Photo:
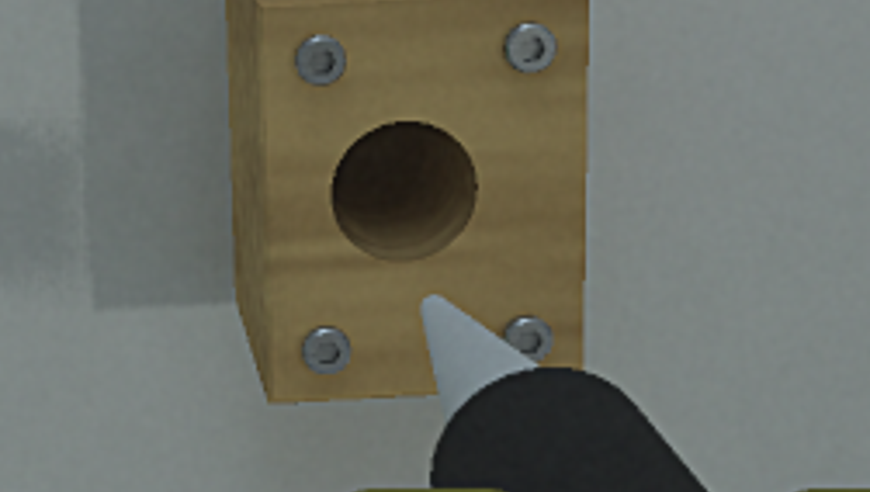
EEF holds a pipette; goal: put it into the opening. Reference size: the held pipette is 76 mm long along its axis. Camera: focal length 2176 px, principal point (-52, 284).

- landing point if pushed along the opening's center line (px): (365, 193)
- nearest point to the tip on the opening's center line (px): (480, 305)
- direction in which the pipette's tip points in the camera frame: [0.00, -0.31, 0.95]
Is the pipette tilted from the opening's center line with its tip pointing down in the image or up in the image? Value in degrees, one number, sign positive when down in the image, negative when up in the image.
-1
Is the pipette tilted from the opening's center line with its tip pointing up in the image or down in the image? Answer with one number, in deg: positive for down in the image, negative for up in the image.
-1
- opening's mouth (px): (404, 192)
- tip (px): (433, 307)
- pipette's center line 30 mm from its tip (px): (533, 457)
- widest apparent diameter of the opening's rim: 148 px
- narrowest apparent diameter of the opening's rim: 138 px
